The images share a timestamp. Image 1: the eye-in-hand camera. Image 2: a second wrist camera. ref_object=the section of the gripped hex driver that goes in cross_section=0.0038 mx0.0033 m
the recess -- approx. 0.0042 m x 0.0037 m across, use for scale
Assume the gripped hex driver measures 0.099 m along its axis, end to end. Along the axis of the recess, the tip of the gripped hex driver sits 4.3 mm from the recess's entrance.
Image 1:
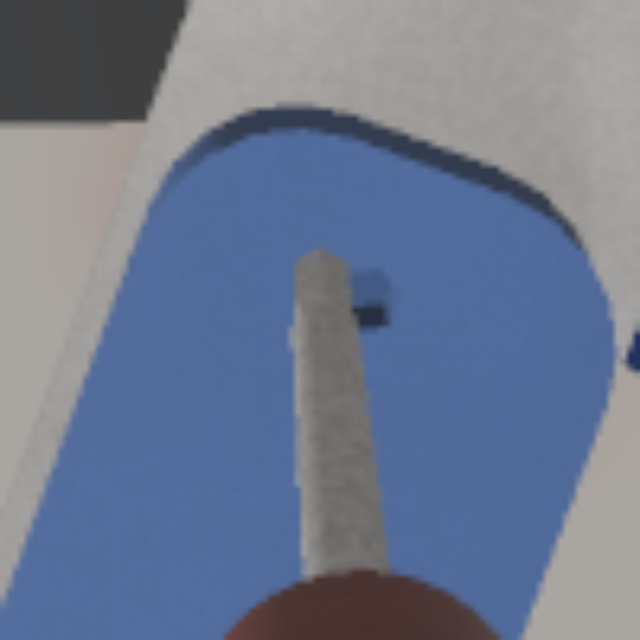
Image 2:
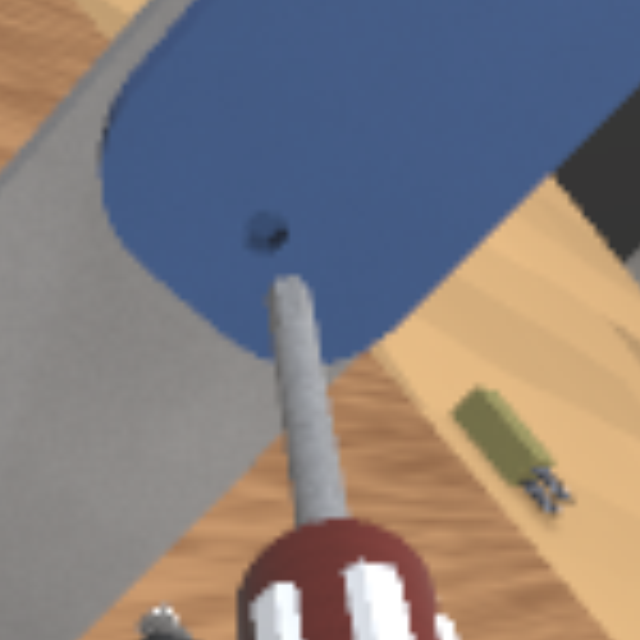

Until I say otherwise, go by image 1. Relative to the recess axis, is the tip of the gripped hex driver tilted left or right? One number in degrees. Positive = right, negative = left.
0

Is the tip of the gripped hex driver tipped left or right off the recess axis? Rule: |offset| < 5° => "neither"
neither

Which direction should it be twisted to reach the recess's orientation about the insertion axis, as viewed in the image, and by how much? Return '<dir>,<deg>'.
clockwise,20

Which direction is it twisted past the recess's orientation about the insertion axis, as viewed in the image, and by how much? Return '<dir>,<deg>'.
counterclockwise,20

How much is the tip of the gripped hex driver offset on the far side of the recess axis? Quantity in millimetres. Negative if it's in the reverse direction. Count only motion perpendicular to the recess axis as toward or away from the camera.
-3.2

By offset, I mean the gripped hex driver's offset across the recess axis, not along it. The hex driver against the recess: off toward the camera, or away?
toward the camera

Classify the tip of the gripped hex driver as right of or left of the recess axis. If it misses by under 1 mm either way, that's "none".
Left

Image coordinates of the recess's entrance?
(367, 300)

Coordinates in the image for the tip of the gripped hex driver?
(320, 276)

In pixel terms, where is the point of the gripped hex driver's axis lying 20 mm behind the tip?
(331, 399)

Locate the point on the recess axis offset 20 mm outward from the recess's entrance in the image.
(385, 422)

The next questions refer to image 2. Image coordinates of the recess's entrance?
(264, 233)

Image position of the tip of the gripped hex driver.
(287, 294)

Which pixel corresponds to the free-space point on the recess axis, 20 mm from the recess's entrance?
(277, 324)

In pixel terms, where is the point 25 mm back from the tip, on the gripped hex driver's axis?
(306, 418)

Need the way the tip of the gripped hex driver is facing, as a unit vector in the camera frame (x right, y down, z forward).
[0.00, -0.58, 0.82]

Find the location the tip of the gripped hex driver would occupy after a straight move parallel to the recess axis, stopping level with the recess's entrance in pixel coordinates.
(284, 275)

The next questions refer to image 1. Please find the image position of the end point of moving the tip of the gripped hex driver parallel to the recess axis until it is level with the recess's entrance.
(318, 254)

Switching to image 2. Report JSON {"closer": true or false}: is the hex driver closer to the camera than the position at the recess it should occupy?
{"closer": false}
